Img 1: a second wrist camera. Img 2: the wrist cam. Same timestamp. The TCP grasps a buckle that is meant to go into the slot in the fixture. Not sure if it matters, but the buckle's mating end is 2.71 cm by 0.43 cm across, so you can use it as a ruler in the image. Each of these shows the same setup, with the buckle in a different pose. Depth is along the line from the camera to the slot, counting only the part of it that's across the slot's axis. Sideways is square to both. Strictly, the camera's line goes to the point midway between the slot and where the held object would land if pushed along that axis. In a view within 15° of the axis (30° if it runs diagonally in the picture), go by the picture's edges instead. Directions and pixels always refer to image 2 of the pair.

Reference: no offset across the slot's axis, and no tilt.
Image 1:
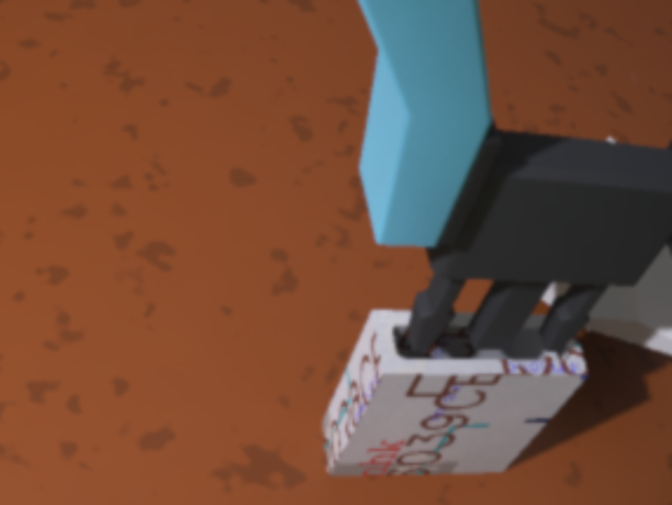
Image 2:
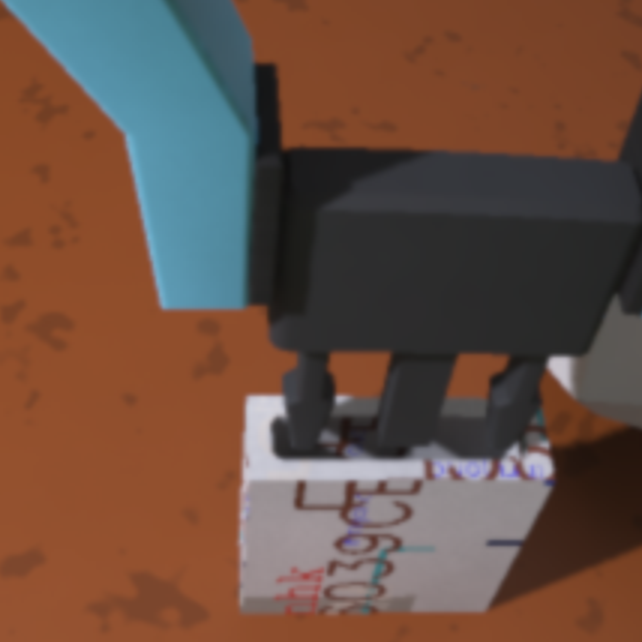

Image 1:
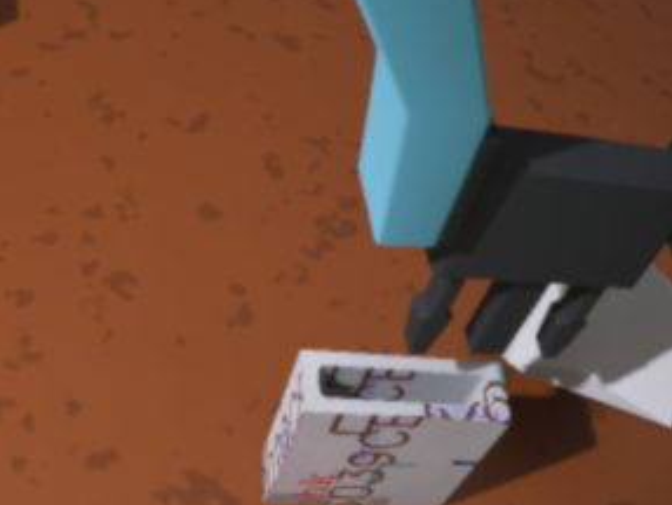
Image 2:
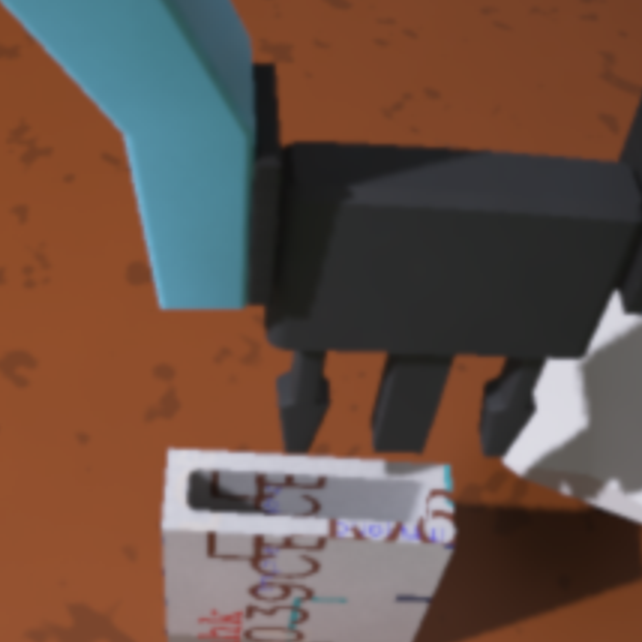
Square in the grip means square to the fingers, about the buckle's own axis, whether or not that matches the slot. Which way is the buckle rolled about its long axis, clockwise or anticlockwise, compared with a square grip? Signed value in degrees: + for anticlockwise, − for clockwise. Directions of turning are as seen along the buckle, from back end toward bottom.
0
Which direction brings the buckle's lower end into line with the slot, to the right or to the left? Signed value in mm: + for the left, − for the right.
7.9
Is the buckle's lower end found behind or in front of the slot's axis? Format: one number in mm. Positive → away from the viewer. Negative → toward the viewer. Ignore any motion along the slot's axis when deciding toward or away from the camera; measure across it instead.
2.6
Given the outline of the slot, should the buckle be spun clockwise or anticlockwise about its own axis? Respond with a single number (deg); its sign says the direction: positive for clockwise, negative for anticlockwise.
3
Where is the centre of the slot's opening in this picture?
[310, 496]
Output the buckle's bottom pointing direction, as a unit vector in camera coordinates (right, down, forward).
[-0.03, 0.51, 0.86]

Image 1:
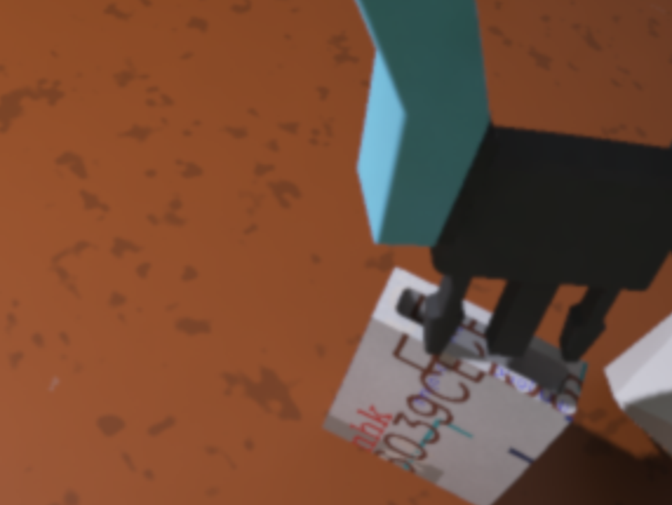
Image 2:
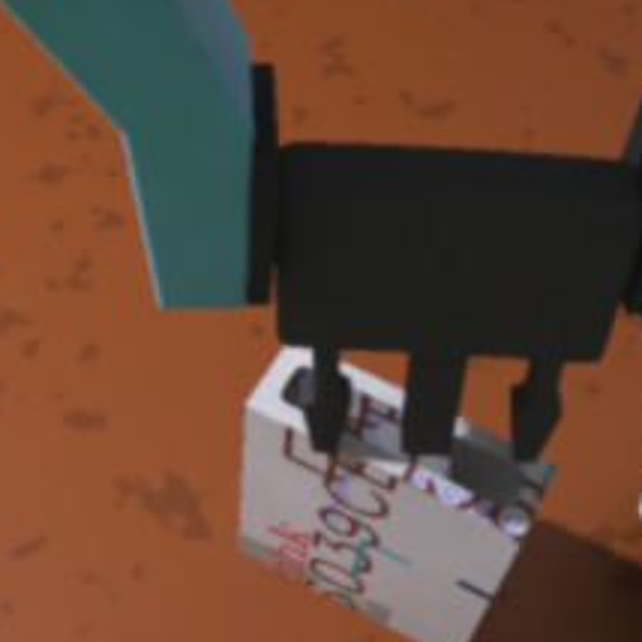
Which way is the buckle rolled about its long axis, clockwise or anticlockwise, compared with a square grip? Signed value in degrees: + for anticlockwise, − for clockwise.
-6
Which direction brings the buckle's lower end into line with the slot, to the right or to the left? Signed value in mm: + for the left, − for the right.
2.5
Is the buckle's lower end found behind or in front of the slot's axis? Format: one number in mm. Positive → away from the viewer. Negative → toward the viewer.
-0.9
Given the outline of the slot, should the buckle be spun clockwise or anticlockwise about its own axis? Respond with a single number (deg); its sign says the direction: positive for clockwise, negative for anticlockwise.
24
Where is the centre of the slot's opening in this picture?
[402, 434]
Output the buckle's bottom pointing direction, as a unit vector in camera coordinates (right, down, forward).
[0.07, 0.53, 0.85]

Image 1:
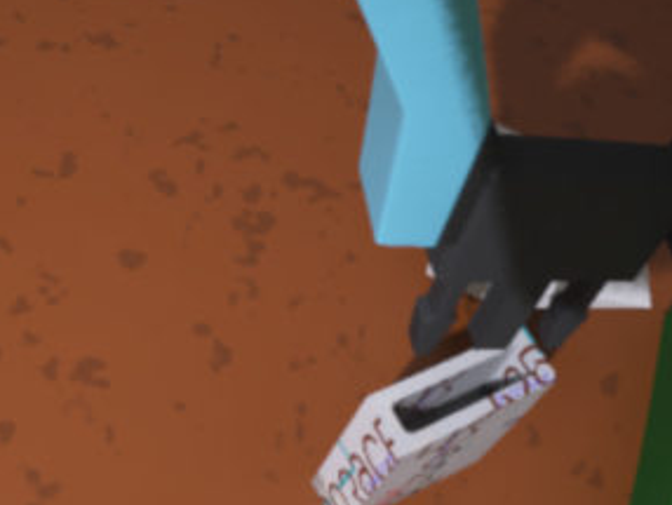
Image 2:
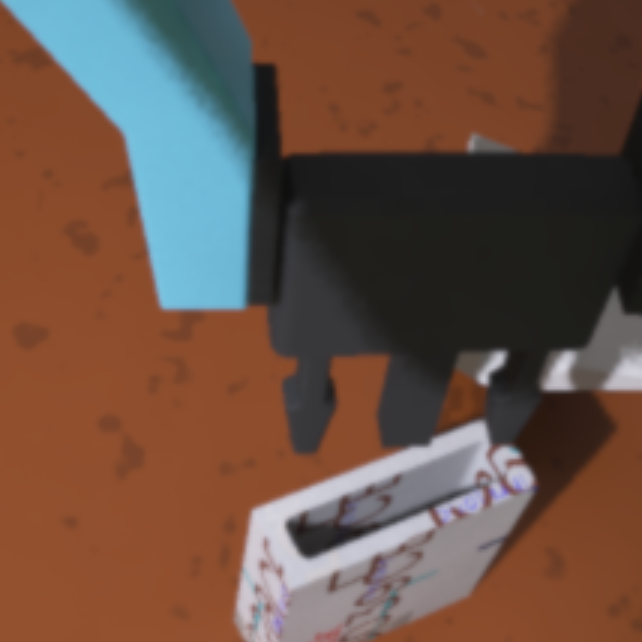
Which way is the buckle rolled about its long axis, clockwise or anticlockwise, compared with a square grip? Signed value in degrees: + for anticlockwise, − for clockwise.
3
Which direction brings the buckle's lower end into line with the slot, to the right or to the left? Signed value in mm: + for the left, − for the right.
-2.4
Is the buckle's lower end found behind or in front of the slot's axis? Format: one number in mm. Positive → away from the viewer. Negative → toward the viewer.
0.6
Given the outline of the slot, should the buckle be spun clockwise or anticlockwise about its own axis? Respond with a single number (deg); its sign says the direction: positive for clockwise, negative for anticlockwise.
-21
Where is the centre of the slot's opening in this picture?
[400, 497]
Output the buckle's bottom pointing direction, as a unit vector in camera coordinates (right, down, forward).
[0.00, 0.49, 0.87]
